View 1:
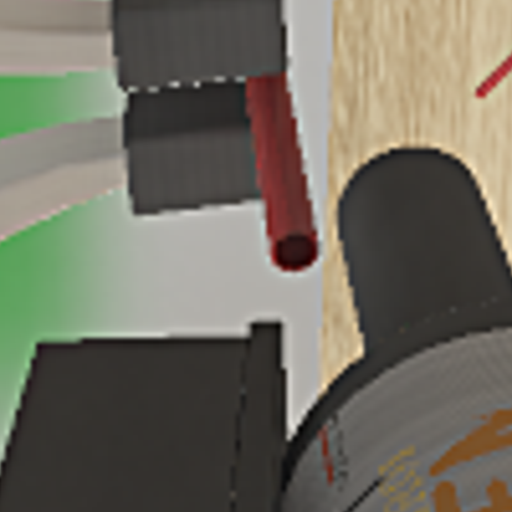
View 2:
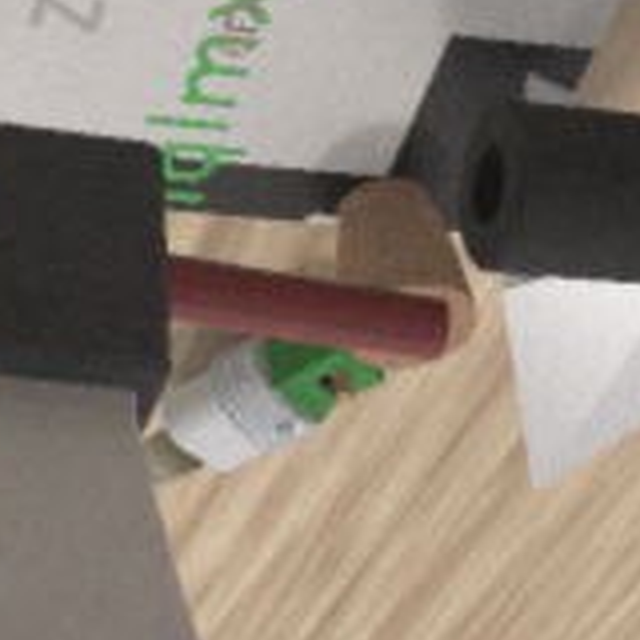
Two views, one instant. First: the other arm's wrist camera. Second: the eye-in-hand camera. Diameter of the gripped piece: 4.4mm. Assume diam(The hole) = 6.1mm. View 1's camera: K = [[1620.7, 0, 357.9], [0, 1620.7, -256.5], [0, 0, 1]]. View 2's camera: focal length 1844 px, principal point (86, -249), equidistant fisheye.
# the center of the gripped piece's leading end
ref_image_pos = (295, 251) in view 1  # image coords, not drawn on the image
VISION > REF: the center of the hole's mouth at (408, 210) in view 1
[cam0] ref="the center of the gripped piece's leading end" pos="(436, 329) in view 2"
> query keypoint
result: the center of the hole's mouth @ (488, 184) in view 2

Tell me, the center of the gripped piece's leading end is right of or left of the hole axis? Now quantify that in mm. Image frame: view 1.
Left, 10 mm
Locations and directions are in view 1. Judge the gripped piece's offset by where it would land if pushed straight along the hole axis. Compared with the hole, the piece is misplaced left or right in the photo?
Left
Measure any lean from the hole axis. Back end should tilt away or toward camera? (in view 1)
away
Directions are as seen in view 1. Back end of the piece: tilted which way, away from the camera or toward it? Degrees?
Toward the camera, 6°
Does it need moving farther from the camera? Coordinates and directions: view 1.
No.
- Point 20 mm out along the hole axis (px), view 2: (216, 154)
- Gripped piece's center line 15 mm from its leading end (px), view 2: (233, 297)
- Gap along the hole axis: 4 mm
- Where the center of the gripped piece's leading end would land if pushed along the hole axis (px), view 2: (484, 332)
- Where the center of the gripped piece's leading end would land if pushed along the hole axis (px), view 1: (299, 274)
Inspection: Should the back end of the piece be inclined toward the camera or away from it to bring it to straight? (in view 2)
The back end should be inclined 5° away from the camera.
